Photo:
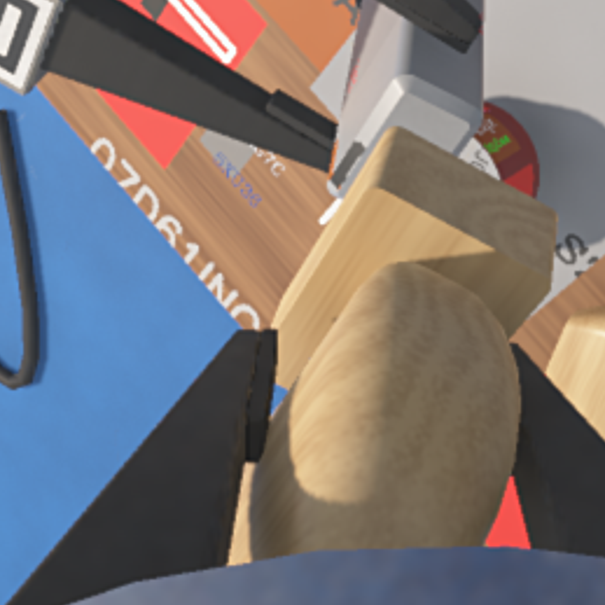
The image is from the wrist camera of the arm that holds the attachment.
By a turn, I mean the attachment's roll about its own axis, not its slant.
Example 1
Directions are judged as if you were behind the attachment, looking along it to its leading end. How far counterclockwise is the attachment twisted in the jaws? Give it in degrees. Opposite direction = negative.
-23
